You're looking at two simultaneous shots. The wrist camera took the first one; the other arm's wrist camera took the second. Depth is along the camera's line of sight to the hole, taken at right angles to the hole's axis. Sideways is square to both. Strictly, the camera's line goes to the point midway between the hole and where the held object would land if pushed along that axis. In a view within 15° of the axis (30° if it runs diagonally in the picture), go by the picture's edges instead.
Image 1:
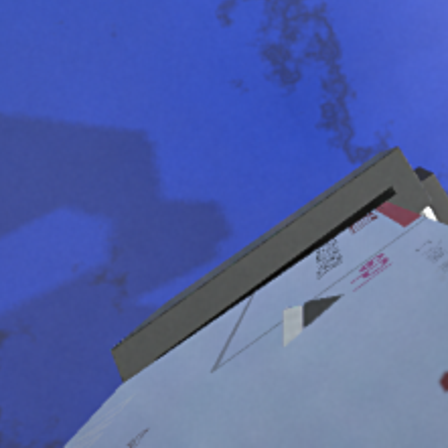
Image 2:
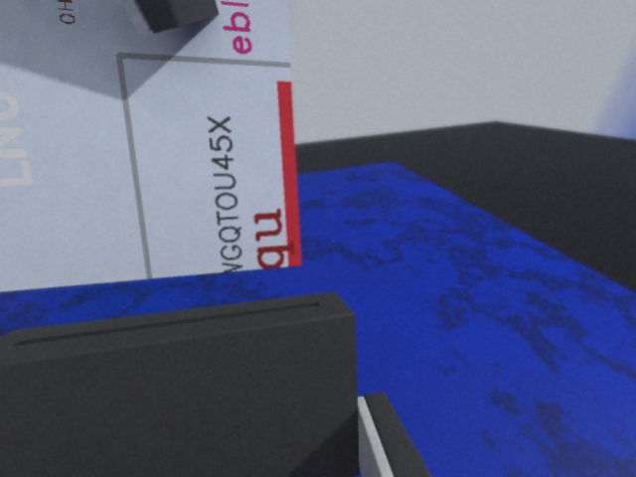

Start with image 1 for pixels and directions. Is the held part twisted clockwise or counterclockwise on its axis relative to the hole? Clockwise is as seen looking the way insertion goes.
Clockwise
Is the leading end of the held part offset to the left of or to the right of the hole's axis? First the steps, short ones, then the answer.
Leading end at (266,287), hole at (284,270)
Gap along the axis ≈ 9.2 mm
Pushed straight in, it lands at (270,278)
Its miss has a component of 13.4 px left
Scale that way ≈ 4.95 px/mm
Offset = 13.4 / 4.95 = 2.7 mm
Final answer: Left
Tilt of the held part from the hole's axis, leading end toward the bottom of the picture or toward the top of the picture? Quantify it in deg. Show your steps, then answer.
Leading end at (266,287)
50 mm back along its center line: (217,399)
If it were straight, that would be at (217,399)
The difference has a component of 0.0 px toward the bottom of the picture
At about 13.55 px/mm, that's 0.0 / 13.55 = 0.0 mm
Its back end leans asin(0.0 / 50) = 0° that way
Final answer: 0°
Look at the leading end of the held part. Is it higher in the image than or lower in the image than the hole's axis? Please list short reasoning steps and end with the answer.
Leading end at (266,287), hole at (284,270)
Gap along the axis ≈ 9.2 mm
Pushed straight in, it lands at (270,278)
Its miss has a component of 7.3 px toward the bottom of the picture
Scale that way ≈ 5.72 px/mm
Offset = 7.3 / 5.72 = 1.3 mm
Final answer: Lower
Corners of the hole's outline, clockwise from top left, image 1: (155,358), (390,186), (394,195), (159,369)
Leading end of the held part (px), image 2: (164,277)
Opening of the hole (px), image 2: (185,321)
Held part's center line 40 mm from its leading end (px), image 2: (135,55)
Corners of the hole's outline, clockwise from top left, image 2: (13,345), (24,340), (315,302), (317,305)
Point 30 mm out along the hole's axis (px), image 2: (166,168)
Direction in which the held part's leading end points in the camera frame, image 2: [0.05, 0.99, 0.13]
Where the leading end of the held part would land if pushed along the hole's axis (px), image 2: (169,322)
